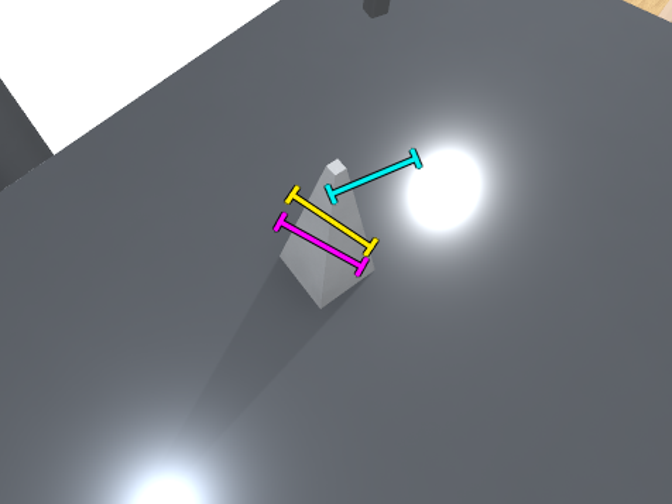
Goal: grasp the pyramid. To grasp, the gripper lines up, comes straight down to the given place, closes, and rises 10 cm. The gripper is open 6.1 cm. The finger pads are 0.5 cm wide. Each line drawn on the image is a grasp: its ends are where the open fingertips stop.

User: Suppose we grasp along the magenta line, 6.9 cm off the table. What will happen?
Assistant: It slips out as the fingers close.
